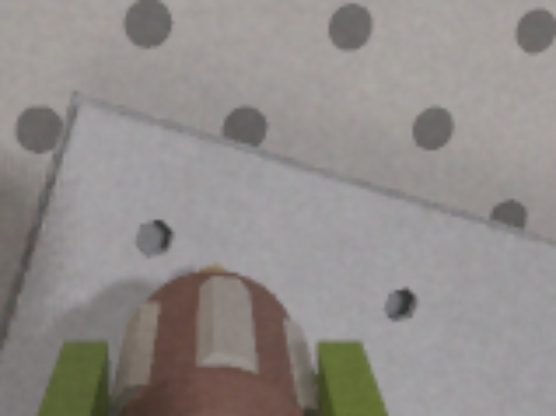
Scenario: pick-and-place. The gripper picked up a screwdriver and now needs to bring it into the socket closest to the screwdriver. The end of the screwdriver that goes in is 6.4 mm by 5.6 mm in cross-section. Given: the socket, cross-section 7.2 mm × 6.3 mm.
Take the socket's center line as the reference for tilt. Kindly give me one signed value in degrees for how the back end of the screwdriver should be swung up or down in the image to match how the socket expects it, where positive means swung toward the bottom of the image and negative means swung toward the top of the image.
+4.8°
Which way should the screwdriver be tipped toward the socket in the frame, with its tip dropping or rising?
rising
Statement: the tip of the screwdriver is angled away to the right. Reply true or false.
true
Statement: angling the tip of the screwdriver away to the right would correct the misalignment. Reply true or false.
false
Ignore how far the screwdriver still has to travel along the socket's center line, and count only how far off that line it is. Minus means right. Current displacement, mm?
-6 mm
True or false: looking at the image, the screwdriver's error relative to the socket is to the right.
True
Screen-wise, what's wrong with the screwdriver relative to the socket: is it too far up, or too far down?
It's too far down on the screen.
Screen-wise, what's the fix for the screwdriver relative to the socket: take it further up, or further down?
Take it further up on the screen.
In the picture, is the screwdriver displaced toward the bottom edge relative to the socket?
Yes
